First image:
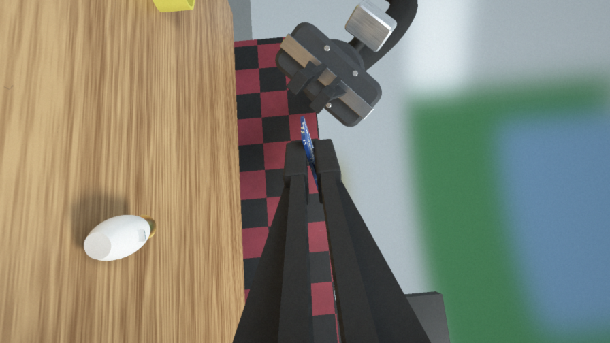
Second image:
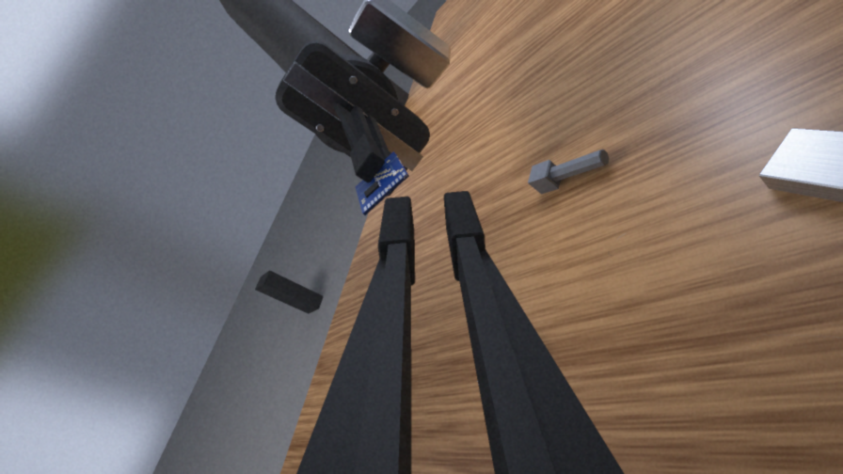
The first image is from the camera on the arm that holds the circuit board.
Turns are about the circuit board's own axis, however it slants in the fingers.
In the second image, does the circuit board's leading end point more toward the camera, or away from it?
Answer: toward

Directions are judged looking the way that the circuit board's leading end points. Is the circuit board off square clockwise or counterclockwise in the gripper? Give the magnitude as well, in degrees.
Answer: 11 degrees counterclockwise

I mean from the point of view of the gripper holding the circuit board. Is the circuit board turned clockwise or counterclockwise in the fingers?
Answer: counterclockwise
